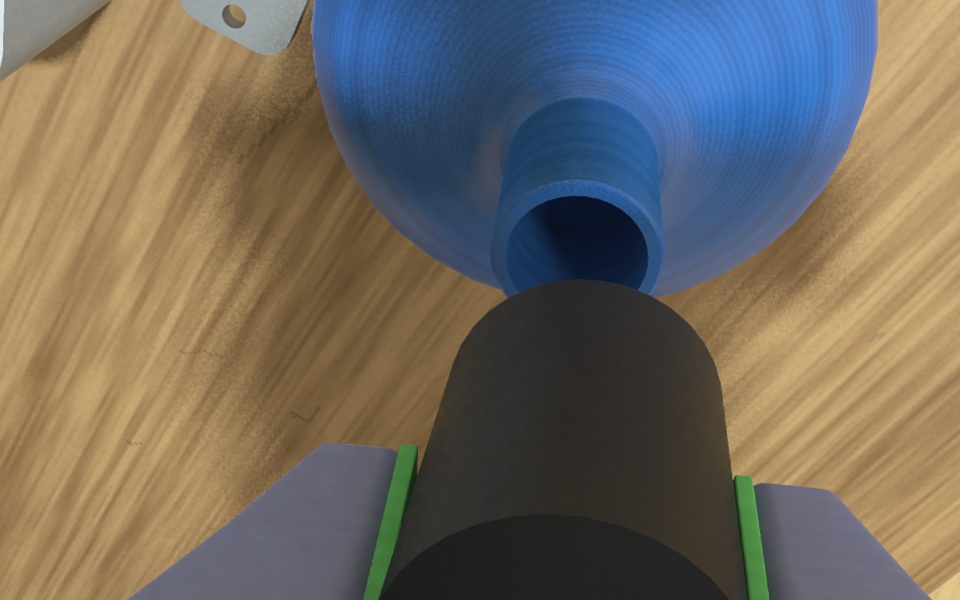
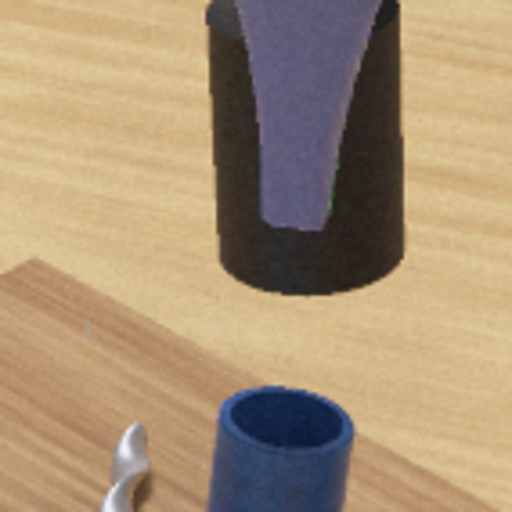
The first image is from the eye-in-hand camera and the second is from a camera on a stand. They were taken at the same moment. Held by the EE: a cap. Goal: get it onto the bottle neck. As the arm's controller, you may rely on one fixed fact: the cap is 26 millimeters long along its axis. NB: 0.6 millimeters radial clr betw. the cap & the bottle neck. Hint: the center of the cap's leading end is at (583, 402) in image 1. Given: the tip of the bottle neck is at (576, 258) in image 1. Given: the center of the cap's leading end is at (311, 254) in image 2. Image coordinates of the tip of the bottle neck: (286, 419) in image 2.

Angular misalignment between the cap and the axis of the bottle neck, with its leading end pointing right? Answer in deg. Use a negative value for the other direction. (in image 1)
2

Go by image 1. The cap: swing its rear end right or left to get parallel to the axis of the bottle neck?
Right
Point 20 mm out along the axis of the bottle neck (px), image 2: (310, 242)

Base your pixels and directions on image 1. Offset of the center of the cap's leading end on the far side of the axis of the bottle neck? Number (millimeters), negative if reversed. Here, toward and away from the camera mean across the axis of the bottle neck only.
0.1
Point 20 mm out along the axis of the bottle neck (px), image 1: (567, 416)
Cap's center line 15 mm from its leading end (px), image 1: (571, 536)
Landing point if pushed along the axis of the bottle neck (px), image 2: (289, 414)
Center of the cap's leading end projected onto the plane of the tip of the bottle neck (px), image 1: (589, 261)
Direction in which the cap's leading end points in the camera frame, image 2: [0.10, 0.89, 0.44]
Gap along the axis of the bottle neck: 18.2 mm

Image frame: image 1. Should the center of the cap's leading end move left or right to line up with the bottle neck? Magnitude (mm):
Left, 1.0 mm

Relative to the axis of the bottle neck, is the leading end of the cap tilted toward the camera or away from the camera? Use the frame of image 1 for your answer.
Away

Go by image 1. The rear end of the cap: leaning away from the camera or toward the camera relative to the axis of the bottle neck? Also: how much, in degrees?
Toward, 8°
